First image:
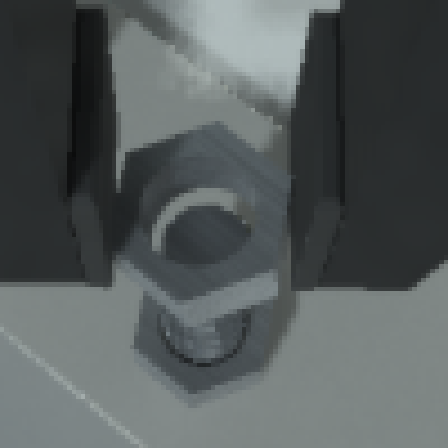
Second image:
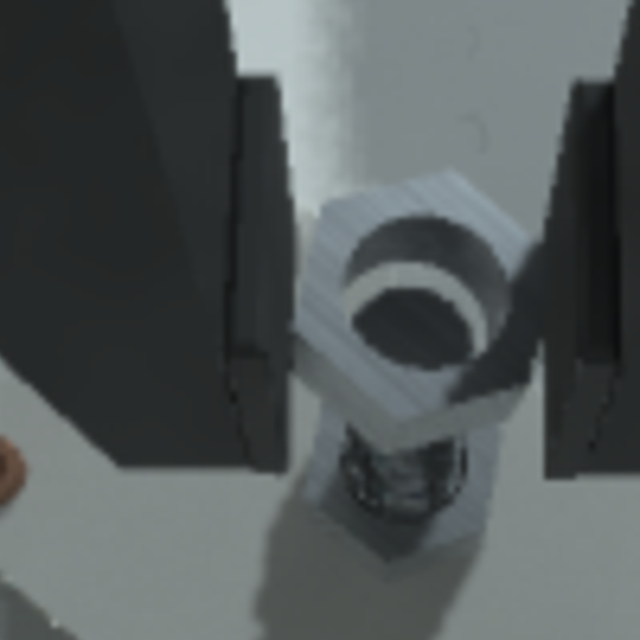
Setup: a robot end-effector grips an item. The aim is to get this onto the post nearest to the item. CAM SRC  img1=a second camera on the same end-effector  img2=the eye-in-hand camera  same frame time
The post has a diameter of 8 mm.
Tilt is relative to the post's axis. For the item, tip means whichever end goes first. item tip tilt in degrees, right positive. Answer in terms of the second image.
-6

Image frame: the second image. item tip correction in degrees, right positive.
6

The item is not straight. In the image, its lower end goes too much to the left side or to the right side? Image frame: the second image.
left
